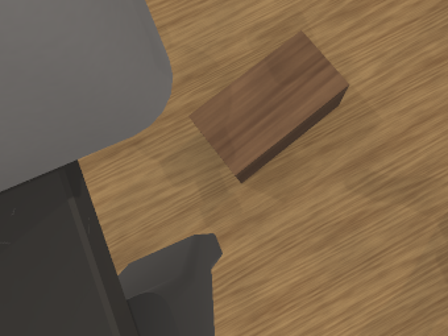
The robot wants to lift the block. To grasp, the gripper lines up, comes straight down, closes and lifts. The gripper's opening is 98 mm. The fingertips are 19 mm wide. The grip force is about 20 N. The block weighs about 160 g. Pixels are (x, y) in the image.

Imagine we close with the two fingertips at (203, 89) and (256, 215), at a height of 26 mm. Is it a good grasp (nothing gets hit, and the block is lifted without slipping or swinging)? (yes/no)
yes
